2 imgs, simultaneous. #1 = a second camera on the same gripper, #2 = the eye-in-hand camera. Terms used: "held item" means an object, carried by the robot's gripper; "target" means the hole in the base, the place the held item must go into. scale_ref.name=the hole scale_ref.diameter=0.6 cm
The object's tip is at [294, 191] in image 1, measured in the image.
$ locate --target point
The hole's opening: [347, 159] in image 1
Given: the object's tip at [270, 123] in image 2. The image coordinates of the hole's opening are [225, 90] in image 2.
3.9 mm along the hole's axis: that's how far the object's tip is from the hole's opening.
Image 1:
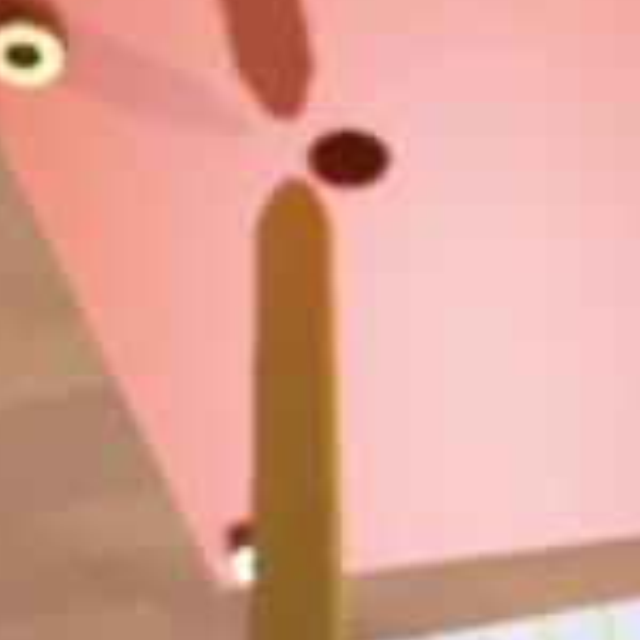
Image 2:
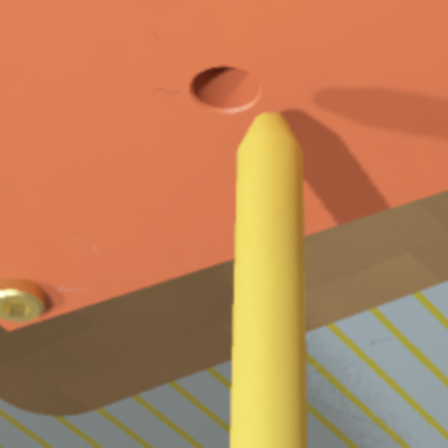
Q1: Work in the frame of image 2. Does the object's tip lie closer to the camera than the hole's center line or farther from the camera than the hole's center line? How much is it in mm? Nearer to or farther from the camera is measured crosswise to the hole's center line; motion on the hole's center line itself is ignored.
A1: 0 mm
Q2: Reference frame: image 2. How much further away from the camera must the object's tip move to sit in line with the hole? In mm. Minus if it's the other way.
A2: 0
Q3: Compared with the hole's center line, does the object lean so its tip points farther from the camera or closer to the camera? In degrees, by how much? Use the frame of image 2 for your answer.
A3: 0 degrees
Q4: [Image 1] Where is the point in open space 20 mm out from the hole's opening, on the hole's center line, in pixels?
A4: [356, 382]
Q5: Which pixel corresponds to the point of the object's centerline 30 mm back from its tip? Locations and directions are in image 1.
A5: [296, 565]
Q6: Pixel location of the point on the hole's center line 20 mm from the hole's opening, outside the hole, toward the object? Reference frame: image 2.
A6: [218, 285]
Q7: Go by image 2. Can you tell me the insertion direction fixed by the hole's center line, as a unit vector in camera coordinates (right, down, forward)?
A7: [0.06, -0.67, 0.74]
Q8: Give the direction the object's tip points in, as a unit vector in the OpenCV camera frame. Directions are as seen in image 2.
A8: [0.05, -0.67, 0.74]
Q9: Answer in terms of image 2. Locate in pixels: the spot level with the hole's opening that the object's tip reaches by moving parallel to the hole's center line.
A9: [270, 88]
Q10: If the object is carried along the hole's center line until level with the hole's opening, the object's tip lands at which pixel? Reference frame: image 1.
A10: [293, 152]
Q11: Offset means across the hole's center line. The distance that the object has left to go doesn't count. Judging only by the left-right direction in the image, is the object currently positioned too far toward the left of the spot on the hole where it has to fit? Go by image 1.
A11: Yes
